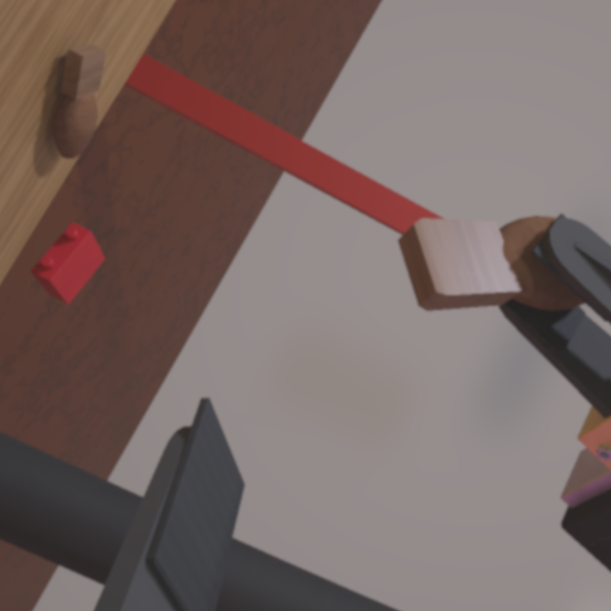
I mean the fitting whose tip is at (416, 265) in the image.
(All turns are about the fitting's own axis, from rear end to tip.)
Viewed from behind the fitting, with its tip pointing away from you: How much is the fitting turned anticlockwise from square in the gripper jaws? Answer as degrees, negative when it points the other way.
6

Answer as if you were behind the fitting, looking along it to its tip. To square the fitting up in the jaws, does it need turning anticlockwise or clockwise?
clockwise

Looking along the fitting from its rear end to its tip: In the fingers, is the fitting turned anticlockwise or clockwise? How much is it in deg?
anticlockwise, 6 degrees

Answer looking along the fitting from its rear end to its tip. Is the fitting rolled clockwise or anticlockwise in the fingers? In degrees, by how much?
anticlockwise, 6 degrees
